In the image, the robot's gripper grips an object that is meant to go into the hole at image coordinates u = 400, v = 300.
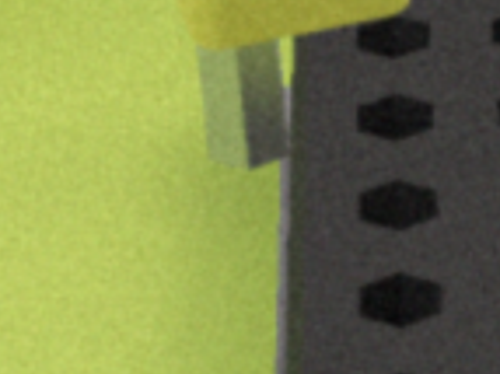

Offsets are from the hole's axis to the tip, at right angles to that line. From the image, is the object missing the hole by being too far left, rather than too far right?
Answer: Yes
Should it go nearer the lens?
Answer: Yes
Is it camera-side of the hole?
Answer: No.
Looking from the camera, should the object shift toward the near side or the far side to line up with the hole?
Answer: Near side
